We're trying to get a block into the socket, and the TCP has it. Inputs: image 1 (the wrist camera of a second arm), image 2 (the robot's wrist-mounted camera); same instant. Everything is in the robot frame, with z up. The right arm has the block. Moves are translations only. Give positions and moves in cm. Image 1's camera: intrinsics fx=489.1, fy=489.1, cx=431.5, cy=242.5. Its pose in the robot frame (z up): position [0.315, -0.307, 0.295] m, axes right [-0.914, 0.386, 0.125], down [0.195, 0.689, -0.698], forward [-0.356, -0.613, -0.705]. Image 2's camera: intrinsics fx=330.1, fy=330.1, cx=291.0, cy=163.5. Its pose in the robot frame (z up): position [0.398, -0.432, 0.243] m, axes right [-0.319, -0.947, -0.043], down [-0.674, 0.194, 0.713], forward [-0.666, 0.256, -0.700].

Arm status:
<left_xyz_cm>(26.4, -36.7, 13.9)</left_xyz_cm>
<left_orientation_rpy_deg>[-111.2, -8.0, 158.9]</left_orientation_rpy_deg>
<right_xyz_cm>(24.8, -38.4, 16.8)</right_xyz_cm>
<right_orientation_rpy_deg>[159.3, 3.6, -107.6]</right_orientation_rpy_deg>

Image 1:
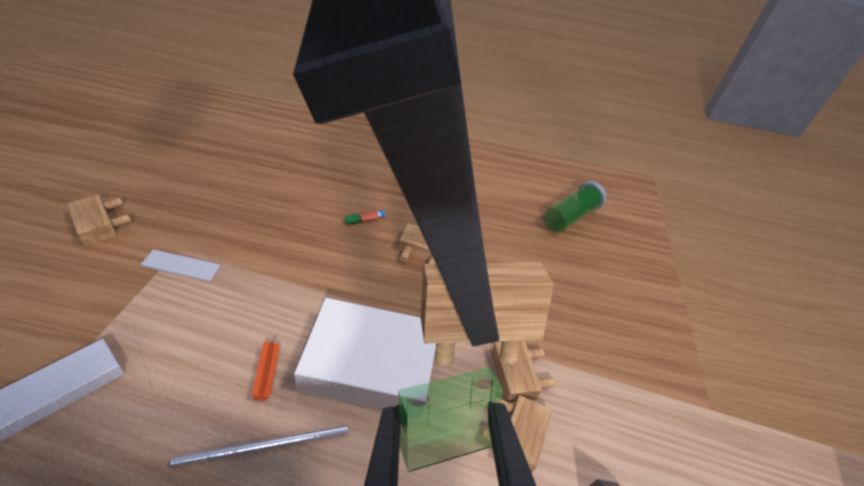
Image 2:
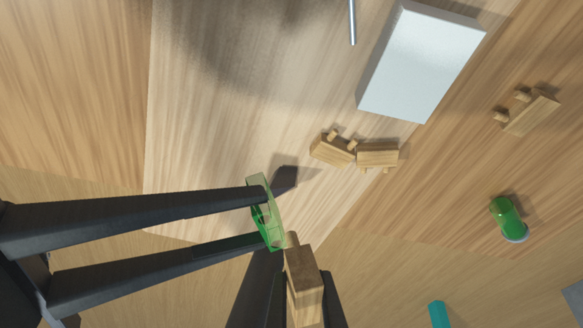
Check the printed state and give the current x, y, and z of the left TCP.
(26.4, -36.7, 13.9)
